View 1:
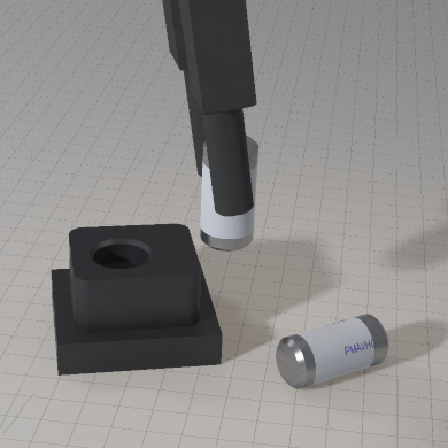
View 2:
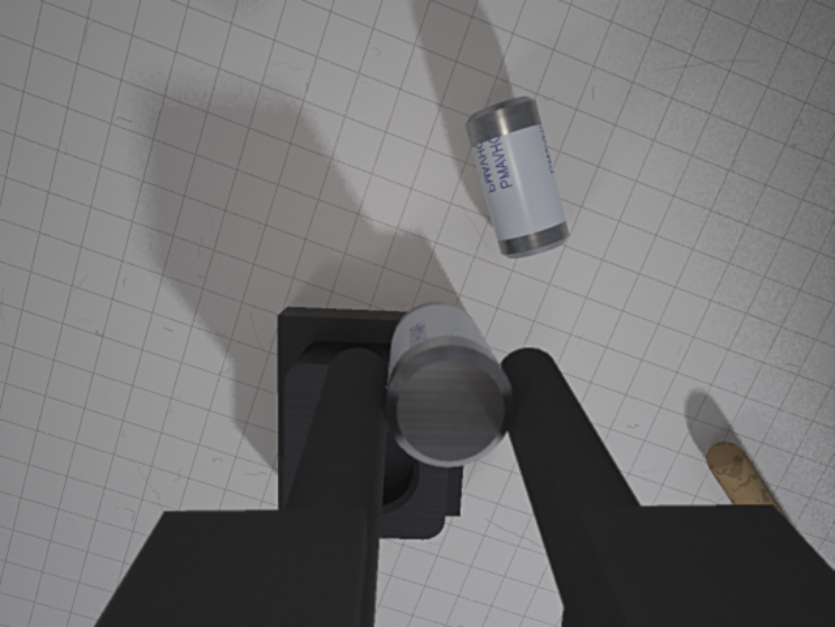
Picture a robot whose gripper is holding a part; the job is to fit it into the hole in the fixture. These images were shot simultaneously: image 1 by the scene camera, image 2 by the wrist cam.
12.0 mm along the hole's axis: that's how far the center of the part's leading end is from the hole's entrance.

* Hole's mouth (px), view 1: [121, 253]
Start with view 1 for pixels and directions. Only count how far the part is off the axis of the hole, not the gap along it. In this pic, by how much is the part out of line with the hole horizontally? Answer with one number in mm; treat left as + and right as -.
-43.9 mm
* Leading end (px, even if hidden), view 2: [436, 343]
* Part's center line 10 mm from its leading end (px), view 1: [227, 219]
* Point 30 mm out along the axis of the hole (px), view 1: [121, 189]
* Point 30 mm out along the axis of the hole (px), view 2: [365, 536]
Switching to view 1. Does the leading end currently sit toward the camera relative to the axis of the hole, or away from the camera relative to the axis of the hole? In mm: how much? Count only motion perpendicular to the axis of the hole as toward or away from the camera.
Toward, 9.0 mm
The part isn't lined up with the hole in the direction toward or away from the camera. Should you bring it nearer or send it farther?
Farther
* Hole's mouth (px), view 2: [373, 473]
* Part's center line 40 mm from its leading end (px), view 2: [448, 400]
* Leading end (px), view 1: [226, 240]
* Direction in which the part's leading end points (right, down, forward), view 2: [-0.02, -0.20, 0.98]
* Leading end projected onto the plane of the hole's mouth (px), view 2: [433, 332]
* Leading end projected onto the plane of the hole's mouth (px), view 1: [225, 266]
